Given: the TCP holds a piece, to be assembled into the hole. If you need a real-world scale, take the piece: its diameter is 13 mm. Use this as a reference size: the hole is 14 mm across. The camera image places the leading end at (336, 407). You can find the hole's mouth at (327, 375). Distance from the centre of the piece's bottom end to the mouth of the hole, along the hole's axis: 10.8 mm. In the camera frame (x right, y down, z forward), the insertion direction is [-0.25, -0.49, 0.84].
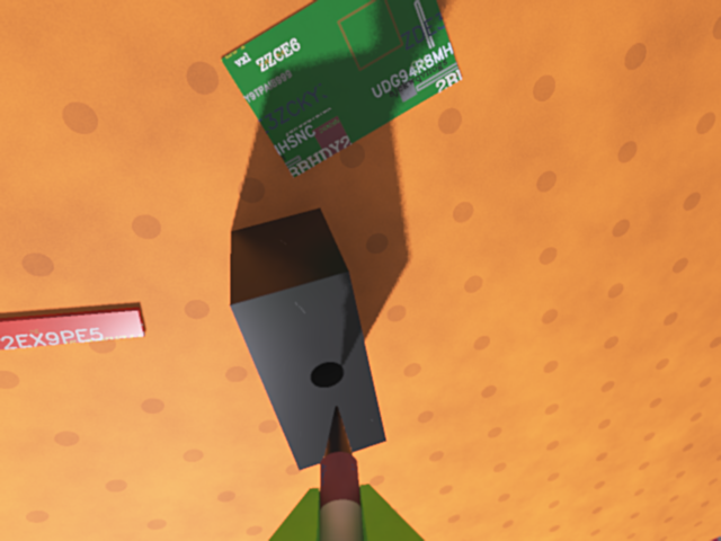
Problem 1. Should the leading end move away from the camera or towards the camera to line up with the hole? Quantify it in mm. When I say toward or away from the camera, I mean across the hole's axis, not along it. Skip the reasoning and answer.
Towards, 7.3 mm
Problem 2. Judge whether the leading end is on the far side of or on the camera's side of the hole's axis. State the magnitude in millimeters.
Far side, 7.3 mm
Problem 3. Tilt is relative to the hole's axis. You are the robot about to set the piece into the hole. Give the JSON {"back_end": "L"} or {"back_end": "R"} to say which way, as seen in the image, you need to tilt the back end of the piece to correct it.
{"back_end": "R"}
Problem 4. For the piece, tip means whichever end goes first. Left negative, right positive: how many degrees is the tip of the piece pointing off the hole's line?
10°
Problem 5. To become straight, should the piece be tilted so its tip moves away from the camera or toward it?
It should be tilted so its tip moves toward the camera.
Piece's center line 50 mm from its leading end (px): (341, 537)
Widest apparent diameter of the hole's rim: 35 px
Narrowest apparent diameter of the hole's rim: 25 px
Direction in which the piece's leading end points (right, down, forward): [-0.08, -0.50, 0.86]
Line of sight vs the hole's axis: 44°
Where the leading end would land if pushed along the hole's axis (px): (331, 387)
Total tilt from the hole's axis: 10°
